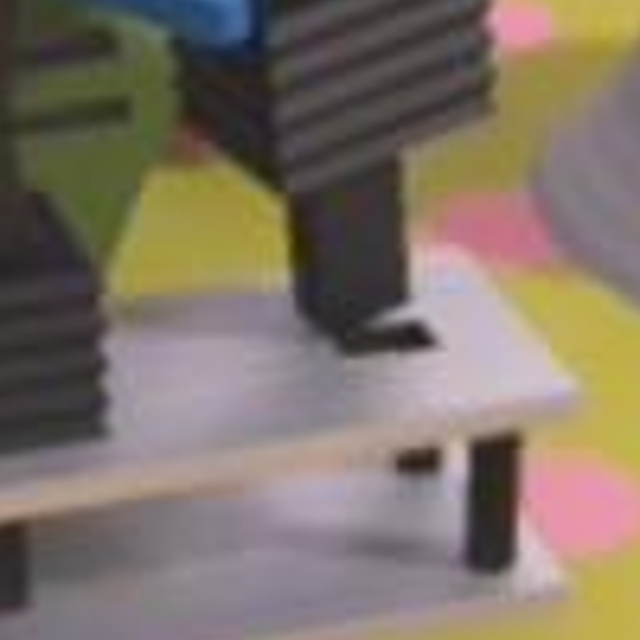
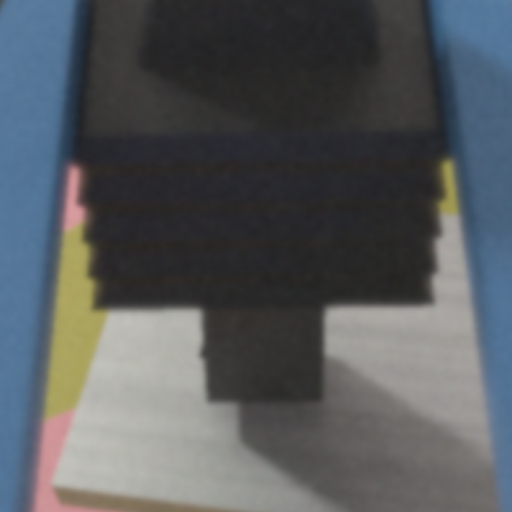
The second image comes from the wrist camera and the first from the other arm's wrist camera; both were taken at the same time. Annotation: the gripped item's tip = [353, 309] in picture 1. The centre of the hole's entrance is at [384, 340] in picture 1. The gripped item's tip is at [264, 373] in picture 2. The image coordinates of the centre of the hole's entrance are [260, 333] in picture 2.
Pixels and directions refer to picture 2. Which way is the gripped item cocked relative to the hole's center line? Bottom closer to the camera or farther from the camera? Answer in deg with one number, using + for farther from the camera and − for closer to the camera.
-0.3

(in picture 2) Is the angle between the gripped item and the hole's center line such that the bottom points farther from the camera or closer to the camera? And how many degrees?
0.3° closer

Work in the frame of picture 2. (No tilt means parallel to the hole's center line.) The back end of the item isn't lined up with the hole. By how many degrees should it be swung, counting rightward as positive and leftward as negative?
-7.3°

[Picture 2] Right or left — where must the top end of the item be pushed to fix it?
It must be pushed to the left.

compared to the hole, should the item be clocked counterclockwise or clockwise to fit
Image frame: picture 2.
clockwise

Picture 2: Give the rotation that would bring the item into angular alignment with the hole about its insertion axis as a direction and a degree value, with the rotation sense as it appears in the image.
clockwise 13.1 deg

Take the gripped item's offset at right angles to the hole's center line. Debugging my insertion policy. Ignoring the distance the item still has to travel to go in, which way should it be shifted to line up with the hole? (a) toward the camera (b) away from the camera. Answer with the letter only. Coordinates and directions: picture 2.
b

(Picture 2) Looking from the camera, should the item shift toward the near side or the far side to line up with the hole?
Far side
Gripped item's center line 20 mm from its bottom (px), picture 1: [335, 111]
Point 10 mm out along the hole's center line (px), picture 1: [386, 238]
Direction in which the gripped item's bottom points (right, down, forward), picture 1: [0.10, 0.75, 0.66]
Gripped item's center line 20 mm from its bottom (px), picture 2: [261, 201]
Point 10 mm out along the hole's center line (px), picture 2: [242, 257]
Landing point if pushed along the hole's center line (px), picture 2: [266, 382]
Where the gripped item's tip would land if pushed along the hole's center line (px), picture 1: [353, 321]
